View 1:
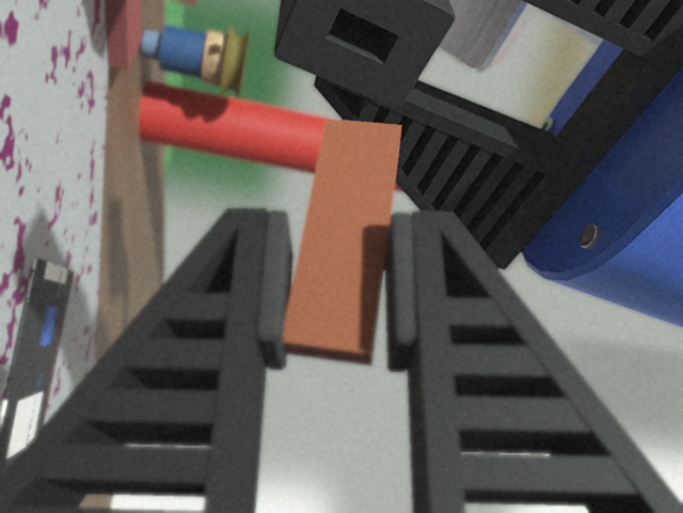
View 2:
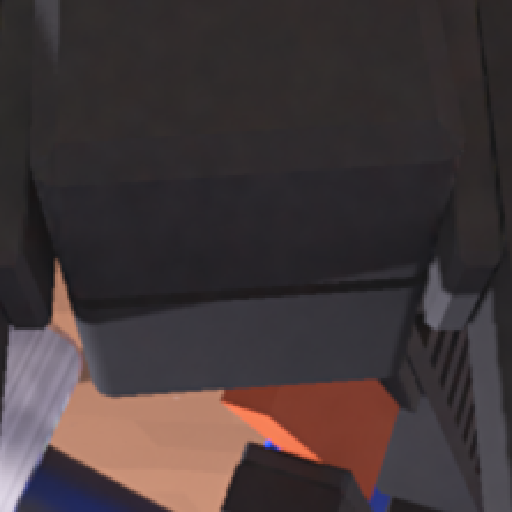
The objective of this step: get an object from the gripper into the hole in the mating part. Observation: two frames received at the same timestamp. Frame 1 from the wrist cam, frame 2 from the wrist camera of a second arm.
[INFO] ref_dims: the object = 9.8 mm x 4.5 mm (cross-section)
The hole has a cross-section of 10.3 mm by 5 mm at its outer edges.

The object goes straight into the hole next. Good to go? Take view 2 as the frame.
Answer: Not yet. Tilt the object's tail end 20° left and 3° toward the camera, pivoting on its tip. Roll it 27° clockwise, as seen from its tail end. Move the object 2.2 mm left. Then push it straight in.
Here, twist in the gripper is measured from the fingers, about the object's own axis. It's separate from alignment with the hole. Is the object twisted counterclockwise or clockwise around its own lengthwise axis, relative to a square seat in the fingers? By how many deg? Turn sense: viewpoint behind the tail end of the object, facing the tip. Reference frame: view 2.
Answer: 3° counterclockwise
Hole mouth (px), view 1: [362, 37]
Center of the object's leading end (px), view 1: [363, 133]
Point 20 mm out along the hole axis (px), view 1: [369, 102]
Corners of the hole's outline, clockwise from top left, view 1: [340, 8], [398, 36], [383, 63], [326, 37]
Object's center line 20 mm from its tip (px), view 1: [341, 268]
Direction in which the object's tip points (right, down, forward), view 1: [0.15, -0.88, 0.44]
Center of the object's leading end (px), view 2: [265, 351]
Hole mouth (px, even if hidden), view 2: [236, 211]
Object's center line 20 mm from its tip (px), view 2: [335, 418]
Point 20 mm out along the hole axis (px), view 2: [238, 332]
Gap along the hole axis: 24.5 mm
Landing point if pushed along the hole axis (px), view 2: [269, 208]
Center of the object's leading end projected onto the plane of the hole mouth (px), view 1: [356, 48]
